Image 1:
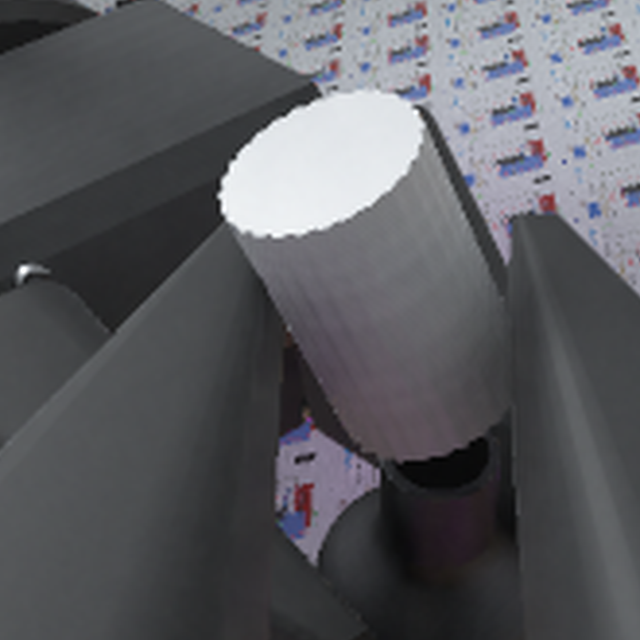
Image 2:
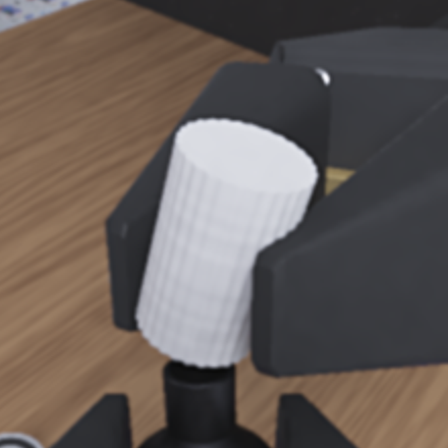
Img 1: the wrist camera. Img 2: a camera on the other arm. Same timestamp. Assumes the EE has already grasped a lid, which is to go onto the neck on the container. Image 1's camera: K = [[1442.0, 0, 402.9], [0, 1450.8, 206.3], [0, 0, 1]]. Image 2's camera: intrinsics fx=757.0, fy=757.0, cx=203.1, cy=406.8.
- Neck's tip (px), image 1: [440, 451]
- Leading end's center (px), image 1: [432, 384]
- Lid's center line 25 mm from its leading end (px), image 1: [336, 191]
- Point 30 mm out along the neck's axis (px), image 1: [445, 218]
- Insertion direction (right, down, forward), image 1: [0.00, 0.77, 0.64]
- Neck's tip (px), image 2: [198, 367]
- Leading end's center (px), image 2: [196, 325]
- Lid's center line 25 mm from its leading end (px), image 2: [240, 179]
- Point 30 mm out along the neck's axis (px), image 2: [191, 180]
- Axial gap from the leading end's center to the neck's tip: 0.82 cm
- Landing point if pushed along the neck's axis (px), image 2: [198, 372]
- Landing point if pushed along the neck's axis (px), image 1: [431, 441]
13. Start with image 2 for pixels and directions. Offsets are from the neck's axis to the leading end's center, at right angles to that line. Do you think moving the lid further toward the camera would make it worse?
Yes
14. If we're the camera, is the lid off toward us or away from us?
toward us
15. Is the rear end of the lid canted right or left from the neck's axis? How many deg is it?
Right, 15.1°
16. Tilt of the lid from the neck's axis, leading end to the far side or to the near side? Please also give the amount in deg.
Far side, 13.4°
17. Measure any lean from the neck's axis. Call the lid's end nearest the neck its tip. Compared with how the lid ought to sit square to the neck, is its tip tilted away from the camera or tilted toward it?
Away from the camera
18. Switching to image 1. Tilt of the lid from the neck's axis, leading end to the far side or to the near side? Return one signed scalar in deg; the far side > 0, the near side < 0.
0.0
